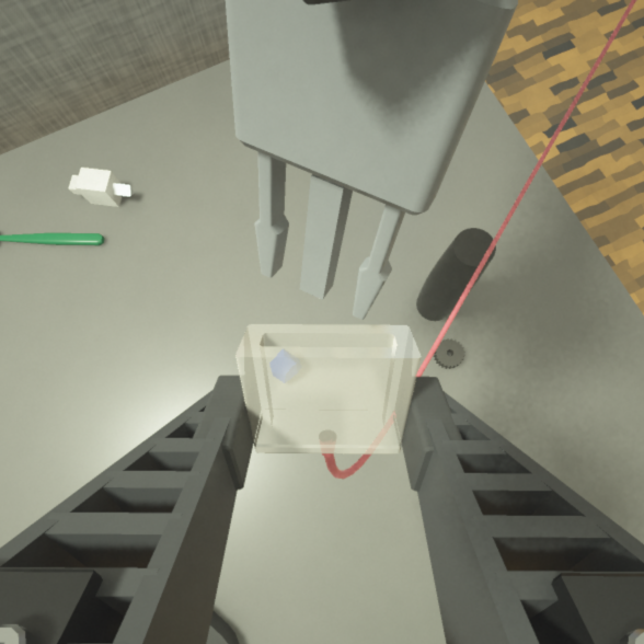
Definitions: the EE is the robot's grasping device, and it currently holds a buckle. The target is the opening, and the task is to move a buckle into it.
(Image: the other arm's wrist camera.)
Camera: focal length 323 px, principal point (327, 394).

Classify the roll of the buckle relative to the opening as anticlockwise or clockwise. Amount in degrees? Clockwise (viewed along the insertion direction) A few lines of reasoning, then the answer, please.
Across its tip, its midline runs from (266, 266) to (367, 312)
Matched to the opening, that would run from (258, 281) to (371, 297)
So it's rolled about 23° clockwise
Answer: Clockwise, 23 degrees
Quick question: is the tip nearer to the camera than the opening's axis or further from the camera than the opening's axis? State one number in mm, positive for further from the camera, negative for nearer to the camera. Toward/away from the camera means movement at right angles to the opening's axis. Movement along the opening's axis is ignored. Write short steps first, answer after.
Tip at (316, 289), opening at (328, 339)
Gap along the axis ≈ 6.6 mm
Pushed straight in, it lands at (316, 319)
Its miss has a component of 20.5 px further from the camera
Scale that way ≈ 2.3 px/mm
Offset = 20.5 / 2.3 = 8.9 mm
Answer: 8.9
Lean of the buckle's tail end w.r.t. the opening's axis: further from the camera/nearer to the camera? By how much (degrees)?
Nearer, 20 degrees
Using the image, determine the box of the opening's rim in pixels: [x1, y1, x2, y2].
[258, 332, 397, 347]
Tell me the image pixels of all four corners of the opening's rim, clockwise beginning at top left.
(263, 332), (393, 333), (397, 347), (258, 346)
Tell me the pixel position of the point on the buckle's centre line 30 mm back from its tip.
(345, 101)
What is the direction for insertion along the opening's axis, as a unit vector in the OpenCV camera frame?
[0.00, 0.78, 0.63]
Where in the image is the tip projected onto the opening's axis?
(328, 307)
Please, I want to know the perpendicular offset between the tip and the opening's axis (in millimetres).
9.2 mm
